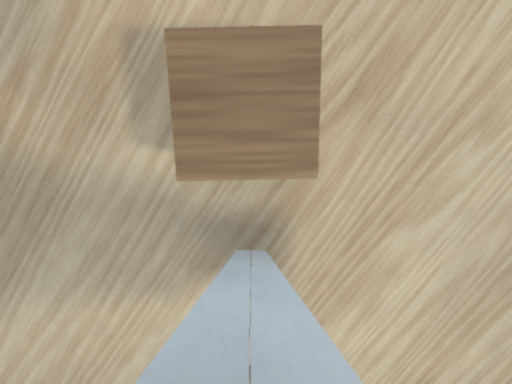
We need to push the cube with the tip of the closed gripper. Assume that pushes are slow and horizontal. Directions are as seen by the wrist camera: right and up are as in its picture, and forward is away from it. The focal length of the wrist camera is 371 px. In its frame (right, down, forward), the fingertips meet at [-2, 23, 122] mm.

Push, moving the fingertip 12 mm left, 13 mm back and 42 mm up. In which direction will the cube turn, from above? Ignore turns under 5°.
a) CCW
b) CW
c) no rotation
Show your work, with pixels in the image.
The push goes from [250, 263] to [208, 126].
In the image, it goes mostly up.
The center of mass is at [246, 103].
The push's line passes left of the center of mass.
Pushing up, left of the center of mass, turns it clockwise.
Answer: b

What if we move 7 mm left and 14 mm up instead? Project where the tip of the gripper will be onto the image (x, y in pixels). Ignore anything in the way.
[230, 220]

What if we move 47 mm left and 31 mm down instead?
[107, 356]

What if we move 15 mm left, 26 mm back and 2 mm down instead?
[189, 290]

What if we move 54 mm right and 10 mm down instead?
[415, 294]
